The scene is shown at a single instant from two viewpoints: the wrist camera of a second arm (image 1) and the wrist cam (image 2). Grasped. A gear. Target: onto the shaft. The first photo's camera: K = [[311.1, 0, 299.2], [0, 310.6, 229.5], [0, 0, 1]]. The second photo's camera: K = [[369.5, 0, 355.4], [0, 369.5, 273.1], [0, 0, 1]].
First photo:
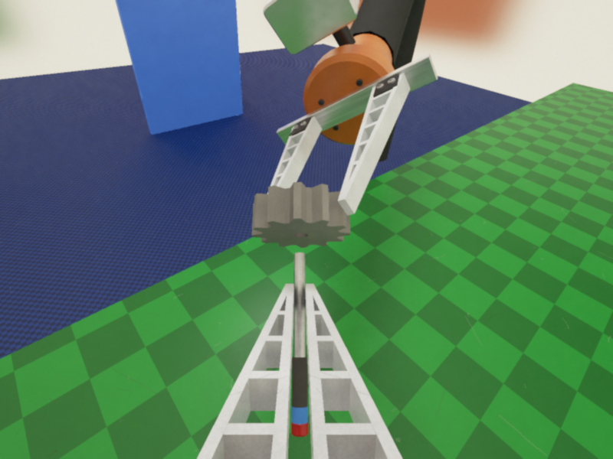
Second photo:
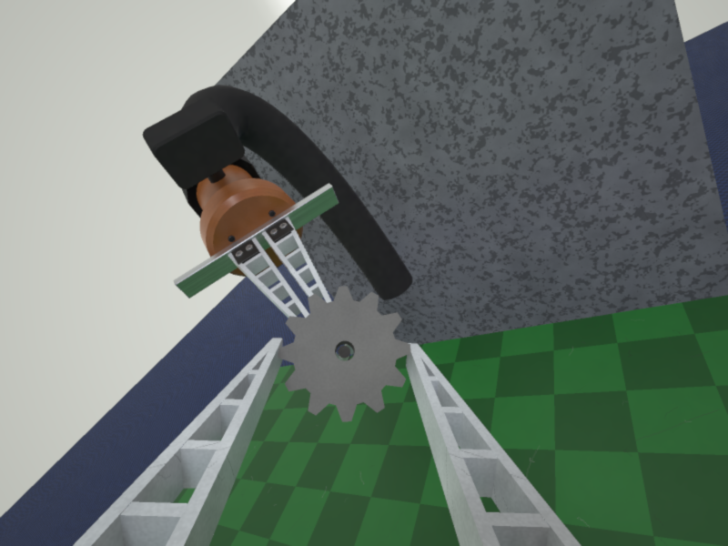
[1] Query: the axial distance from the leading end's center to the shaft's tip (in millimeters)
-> 10.3 mm

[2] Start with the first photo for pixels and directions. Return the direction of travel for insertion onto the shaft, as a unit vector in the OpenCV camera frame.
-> [0.00, 0.95, -0.31]

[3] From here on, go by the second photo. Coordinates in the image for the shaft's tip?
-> (344, 351)

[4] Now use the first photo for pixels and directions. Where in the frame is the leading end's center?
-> (300, 235)

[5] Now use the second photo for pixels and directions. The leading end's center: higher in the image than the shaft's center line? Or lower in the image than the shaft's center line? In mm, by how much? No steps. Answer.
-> Lower, 1.3 mm

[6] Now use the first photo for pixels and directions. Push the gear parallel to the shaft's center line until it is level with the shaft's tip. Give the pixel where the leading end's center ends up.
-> (300, 254)

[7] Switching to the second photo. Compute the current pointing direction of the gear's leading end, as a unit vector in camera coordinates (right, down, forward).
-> [-0.03, 0.26, 0.96]

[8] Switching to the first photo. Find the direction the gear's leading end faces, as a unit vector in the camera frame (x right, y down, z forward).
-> [0.00, 0.95, -0.31]

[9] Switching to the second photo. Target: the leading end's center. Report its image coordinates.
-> (344, 353)

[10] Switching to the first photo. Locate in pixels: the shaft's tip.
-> (299, 253)

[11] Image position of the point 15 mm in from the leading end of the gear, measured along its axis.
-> (300, 208)

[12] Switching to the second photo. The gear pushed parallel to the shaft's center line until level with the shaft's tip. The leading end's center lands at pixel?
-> (344, 354)

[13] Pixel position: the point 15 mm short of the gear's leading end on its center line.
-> (344, 351)

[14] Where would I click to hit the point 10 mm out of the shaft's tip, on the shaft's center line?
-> (344, 350)

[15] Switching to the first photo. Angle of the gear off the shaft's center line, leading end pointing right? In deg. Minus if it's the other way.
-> 0
